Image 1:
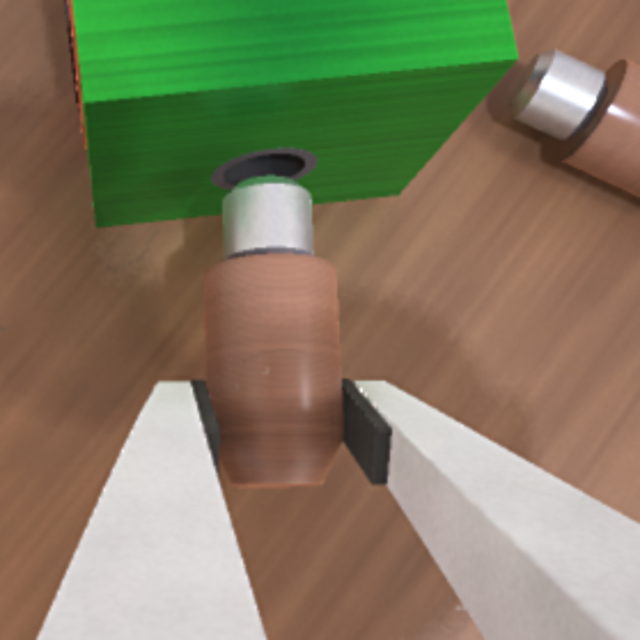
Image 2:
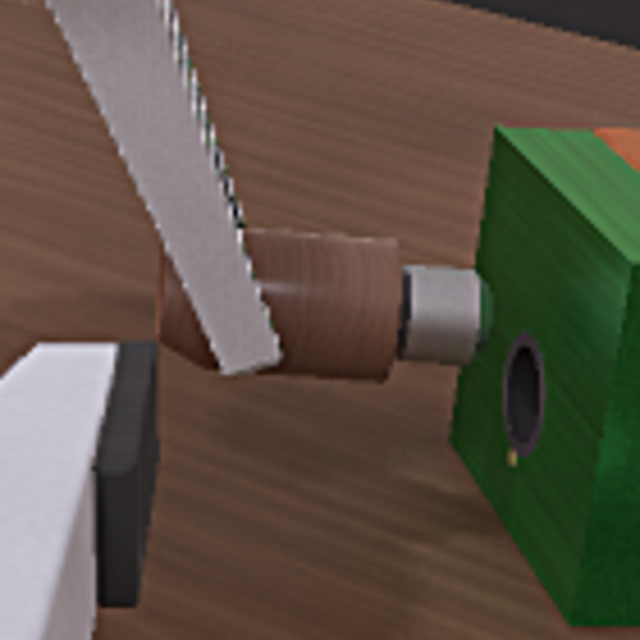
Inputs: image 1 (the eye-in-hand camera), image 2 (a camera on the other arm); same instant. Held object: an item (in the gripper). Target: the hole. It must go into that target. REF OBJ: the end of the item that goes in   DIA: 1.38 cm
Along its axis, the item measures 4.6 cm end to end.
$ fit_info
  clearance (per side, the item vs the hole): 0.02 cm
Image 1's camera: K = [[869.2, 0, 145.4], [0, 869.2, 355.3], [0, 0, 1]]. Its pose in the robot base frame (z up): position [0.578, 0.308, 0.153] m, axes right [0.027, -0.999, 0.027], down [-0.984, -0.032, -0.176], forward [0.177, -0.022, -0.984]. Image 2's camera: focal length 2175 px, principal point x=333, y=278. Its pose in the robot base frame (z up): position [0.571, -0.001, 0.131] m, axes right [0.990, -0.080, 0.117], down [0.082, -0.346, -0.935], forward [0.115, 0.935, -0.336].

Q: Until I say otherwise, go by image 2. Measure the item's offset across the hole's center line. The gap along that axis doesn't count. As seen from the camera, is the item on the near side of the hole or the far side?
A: near
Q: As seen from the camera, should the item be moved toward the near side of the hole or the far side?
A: far
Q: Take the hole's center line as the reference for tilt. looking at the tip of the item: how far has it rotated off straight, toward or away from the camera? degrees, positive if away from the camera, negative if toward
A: -5.8°
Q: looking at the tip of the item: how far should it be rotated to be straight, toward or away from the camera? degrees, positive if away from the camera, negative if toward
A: +5.8°
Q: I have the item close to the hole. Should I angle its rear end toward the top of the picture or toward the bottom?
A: Bottom
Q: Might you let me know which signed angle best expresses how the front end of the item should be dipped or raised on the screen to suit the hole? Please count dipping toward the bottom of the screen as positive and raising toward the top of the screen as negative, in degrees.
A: -3.0°
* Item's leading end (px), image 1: x=266, y=187
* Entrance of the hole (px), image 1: x=263, y=170
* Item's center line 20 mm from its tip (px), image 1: x=270, y=311
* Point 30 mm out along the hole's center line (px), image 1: x=290, y=341
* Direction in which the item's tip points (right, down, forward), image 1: [-0.01, -0.98, 0.19]
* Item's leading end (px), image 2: x=483, y=319
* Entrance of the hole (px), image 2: x=523, y=394
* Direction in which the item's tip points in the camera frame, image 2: [0.99, 0.08, 0.15]
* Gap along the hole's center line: 7.0 mm
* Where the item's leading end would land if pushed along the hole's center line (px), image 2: x=529, y=320
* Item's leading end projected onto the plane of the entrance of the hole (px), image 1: x=259, y=146
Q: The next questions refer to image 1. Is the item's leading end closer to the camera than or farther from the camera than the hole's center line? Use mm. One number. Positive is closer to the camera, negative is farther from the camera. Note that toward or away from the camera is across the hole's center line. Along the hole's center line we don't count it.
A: 10.9
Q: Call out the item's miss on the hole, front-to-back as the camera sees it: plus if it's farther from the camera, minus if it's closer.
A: -10.9 mm
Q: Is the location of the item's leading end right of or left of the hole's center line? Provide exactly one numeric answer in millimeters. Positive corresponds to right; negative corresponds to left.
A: -0.1
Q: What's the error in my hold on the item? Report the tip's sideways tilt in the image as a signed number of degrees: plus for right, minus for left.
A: 6.2°
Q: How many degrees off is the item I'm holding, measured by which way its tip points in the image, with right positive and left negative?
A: 6.2°
